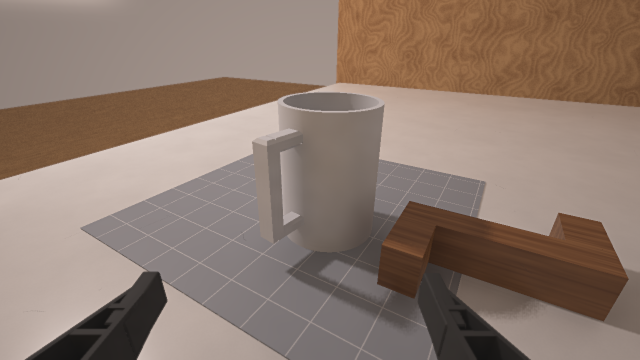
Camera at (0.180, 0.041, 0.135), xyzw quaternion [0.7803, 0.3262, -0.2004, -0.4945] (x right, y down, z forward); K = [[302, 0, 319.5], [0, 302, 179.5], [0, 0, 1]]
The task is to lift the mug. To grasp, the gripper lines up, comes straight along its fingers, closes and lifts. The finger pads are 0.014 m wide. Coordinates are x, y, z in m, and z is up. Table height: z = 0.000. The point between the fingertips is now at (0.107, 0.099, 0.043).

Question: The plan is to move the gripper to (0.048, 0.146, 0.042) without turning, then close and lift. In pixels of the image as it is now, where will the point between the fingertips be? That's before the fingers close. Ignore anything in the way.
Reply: (288, 198)

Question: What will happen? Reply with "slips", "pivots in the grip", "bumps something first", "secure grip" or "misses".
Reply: secure grip

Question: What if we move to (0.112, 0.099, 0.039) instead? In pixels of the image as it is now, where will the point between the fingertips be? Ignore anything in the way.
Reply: (301, 301)

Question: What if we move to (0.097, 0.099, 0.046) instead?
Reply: (276, 269)
